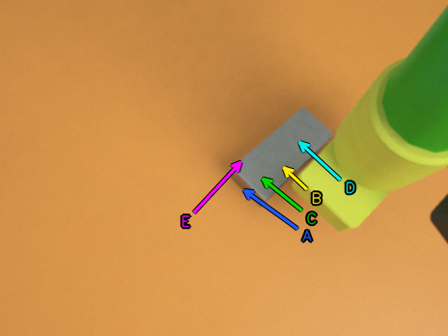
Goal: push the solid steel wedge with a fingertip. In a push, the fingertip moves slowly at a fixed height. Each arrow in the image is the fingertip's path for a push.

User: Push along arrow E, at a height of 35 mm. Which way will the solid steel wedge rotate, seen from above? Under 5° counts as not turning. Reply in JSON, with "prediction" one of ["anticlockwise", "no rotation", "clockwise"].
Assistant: {"prediction": "clockwise"}
